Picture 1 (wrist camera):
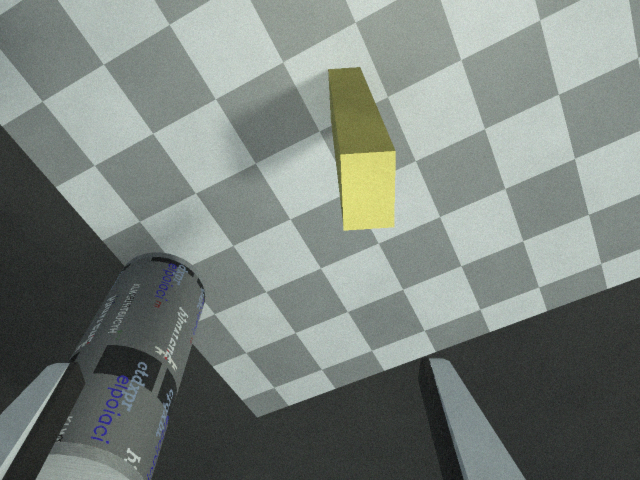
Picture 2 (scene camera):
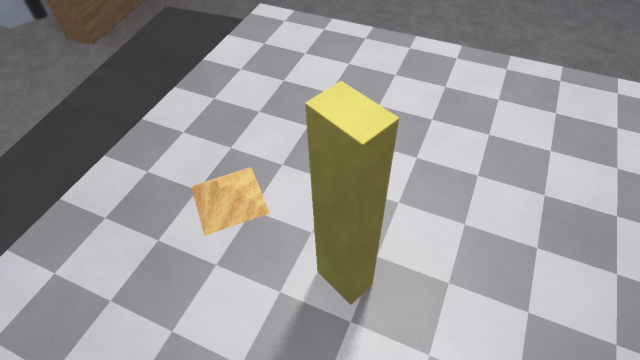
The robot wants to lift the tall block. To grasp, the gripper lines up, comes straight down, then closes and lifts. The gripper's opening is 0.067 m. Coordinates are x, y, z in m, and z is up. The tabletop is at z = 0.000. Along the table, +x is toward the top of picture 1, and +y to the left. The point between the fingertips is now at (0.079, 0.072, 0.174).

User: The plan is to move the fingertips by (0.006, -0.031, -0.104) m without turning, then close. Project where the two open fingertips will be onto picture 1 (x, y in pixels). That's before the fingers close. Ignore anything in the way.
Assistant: (273, 152) and (450, 151)

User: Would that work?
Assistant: Yes

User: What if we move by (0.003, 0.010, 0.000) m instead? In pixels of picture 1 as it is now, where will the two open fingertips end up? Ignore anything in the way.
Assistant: (24, 361) and (367, 357)

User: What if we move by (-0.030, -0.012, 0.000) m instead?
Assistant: (167, 464) and (456, 460)

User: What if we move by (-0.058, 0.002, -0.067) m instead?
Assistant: (187, 350) and (364, 348)

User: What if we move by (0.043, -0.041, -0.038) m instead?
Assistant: (287, 102) and (588, 101)
